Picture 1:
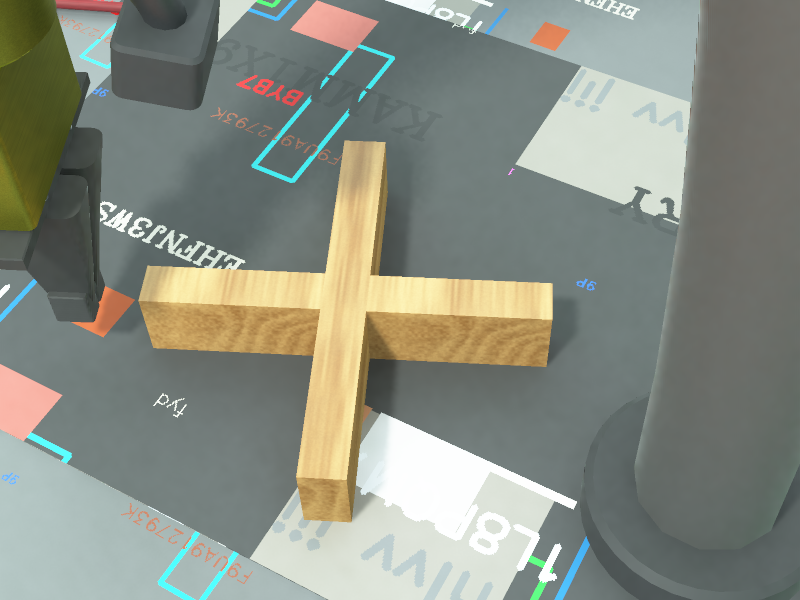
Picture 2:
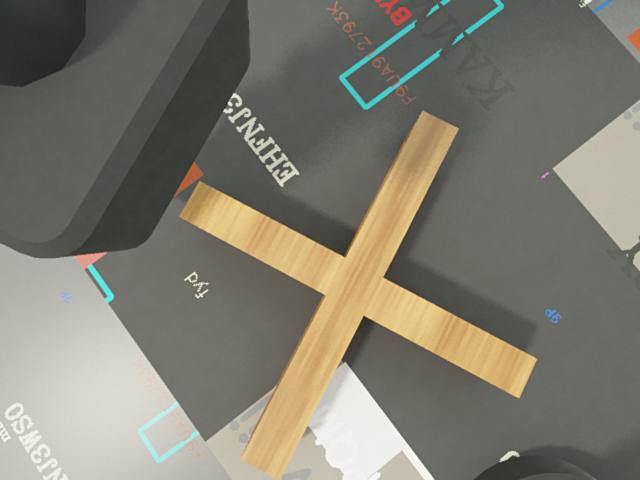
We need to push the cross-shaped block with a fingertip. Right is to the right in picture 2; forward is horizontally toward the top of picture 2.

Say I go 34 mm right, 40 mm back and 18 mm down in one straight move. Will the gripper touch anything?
Yes
